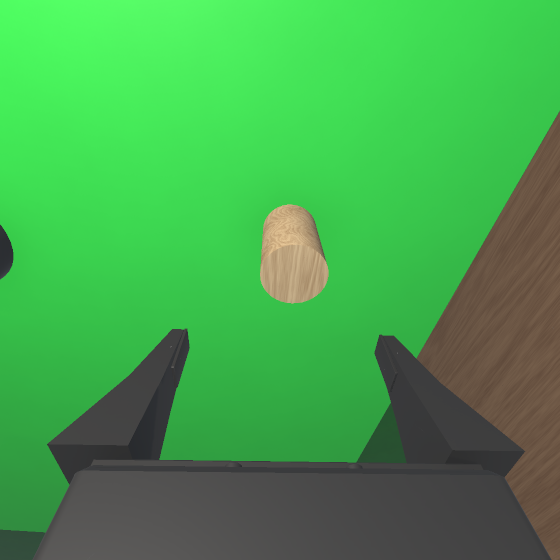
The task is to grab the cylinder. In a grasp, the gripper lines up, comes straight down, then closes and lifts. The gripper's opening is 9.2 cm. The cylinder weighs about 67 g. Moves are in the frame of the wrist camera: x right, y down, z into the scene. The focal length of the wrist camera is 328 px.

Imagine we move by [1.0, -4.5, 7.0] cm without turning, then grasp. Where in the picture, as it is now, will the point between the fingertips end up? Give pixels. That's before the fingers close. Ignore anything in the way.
[297, 258]

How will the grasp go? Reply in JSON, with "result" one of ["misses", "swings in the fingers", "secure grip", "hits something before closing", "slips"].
{"result": "secure grip"}
